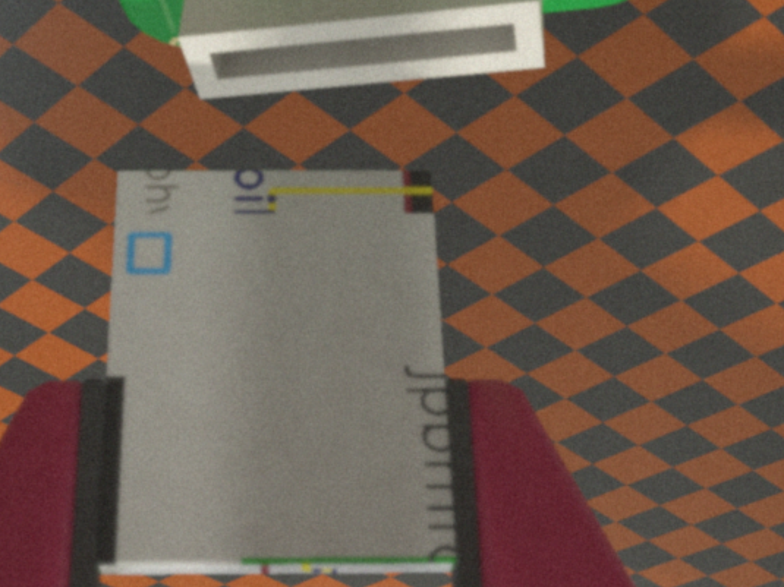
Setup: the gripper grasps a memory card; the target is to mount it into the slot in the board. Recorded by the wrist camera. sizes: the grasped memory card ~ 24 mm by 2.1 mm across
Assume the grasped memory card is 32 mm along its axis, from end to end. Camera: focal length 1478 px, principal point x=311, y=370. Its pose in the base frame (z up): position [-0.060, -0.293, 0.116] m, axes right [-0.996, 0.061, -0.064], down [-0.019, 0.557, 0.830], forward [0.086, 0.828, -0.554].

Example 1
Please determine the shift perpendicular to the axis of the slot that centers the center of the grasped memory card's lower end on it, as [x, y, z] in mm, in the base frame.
[-6.1, -0.8, 0.0]

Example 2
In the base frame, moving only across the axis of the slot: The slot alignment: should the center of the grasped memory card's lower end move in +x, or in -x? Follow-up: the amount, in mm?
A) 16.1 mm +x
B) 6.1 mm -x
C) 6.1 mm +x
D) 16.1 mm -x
B

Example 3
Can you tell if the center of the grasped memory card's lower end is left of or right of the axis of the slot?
Left

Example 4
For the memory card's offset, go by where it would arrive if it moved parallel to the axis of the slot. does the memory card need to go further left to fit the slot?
no

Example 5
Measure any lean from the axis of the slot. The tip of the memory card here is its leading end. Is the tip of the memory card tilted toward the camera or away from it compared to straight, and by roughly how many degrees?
Toward the camera, 6°

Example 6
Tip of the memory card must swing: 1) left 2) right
2

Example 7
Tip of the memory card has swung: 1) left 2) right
1

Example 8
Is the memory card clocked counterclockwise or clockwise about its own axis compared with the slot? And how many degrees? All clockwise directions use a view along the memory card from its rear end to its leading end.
Clockwise, 12 degrees

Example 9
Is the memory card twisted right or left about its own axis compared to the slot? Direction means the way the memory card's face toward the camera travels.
Right

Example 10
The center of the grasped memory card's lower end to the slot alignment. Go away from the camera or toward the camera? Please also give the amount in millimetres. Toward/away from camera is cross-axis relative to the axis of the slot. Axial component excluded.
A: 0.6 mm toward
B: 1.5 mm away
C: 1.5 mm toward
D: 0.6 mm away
C

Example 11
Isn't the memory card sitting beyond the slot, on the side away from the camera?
Yes
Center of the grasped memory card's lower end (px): x=275, y=177
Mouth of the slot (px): x=361, y=52
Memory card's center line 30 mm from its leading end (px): x=276, y=541
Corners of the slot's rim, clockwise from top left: x=208, y=53, x=514, y=23, x=517, y=51, x=217, y=79
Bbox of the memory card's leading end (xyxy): [118, 169, 431, 185]
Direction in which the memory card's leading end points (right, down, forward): [-0.01, -0.89, 0.46]
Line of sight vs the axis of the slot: 44 degrees
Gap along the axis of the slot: 12.8 mm
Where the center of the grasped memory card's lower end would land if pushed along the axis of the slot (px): x=287, y=59
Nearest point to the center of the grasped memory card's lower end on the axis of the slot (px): x=353, y=170
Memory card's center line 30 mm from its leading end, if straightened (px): x=239, y=520
